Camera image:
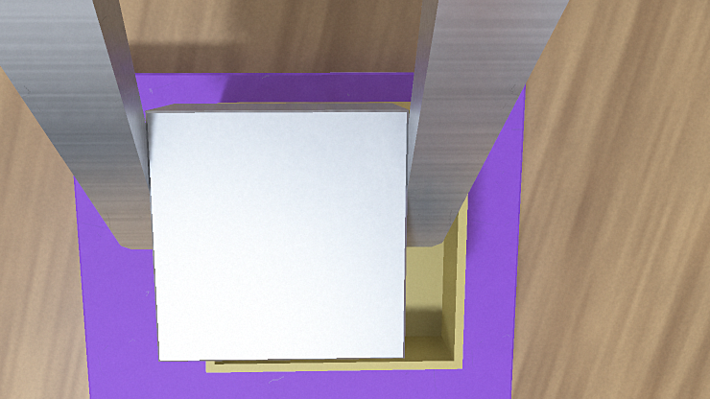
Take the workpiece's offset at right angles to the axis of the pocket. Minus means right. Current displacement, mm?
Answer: 8 mm
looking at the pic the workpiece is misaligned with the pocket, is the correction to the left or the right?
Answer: to the right
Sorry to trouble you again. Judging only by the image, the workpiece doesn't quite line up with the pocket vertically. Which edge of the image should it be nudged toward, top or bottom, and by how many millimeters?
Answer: Bottom, 6 mm
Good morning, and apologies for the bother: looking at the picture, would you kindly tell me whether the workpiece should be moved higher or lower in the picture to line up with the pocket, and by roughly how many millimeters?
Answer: Lower, by 6 mm
